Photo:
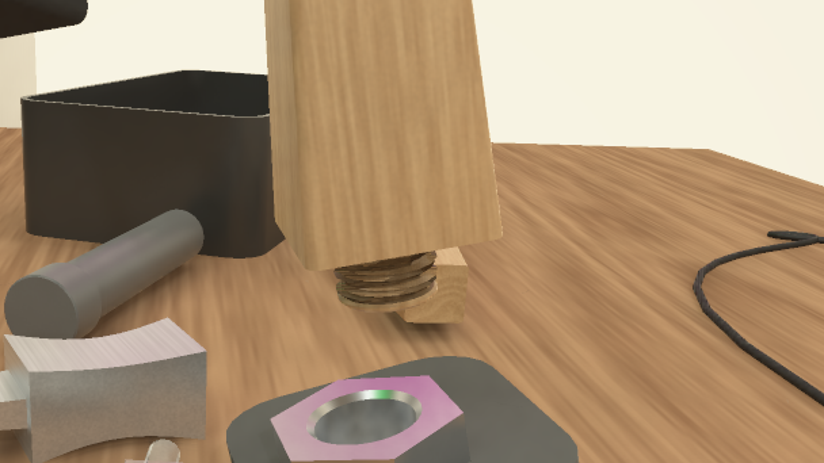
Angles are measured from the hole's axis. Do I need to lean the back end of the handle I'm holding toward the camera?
No.
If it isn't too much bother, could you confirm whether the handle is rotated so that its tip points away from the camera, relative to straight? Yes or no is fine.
Yes
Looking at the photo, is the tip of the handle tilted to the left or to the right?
To the left.
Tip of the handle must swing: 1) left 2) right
2
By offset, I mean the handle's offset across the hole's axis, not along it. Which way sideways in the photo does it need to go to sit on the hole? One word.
left
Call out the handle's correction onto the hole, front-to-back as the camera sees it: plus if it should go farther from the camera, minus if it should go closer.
-0.9 mm
